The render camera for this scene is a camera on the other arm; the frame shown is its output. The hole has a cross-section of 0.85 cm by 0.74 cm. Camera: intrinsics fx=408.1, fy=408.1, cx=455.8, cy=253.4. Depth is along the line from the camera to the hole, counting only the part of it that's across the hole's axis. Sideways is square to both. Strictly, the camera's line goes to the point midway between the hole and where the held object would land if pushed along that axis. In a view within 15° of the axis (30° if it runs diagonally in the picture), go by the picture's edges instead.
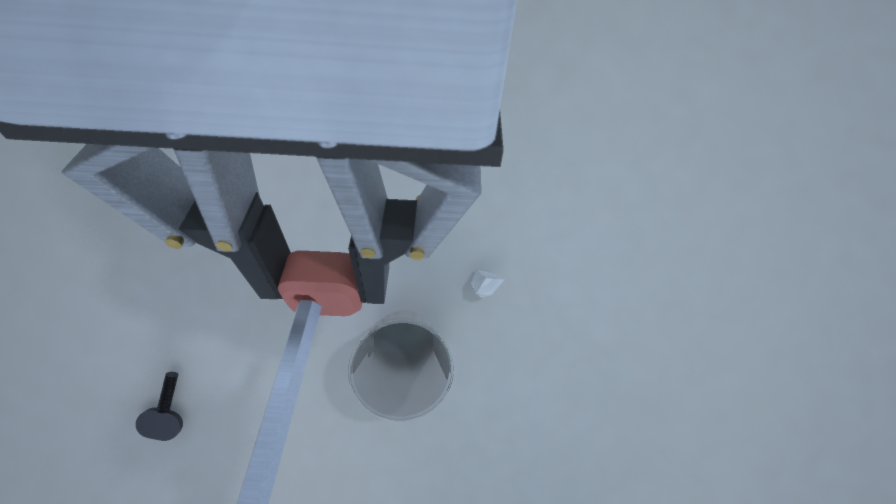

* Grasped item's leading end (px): [310, 304]
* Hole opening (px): [303, 301]
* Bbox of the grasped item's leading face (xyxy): [299, 299, 320, 308]
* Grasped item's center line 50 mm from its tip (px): [260, 475]
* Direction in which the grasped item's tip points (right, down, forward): [0.06, -0.83, 0.56]
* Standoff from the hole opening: 8.2 mm
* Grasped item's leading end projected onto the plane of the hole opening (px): [315, 283]
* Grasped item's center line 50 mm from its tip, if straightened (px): [265, 474]
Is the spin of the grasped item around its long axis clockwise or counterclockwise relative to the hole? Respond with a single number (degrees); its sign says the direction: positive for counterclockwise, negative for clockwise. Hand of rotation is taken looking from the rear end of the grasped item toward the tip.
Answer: 4.1
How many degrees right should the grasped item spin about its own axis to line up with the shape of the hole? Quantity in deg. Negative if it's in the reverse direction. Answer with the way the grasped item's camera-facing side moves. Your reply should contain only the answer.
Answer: 4.1
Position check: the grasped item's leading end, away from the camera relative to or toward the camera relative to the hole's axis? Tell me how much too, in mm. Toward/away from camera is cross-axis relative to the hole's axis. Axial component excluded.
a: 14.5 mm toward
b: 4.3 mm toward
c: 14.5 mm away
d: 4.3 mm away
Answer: a
